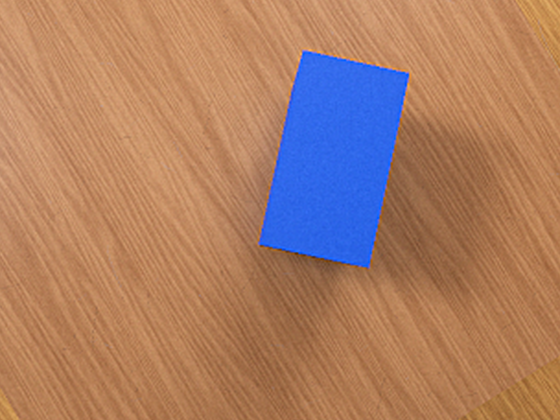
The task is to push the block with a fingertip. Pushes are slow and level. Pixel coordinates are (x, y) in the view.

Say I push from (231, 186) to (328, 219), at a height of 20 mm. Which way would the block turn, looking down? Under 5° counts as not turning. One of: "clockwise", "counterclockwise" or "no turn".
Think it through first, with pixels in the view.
In the view, it goes mostly right.
The center of mass is at (325, 168).
The push's line passes below the center of mass.
Pushing right, below the center of mass, turns it counterclockwise.
Answer: counterclockwise
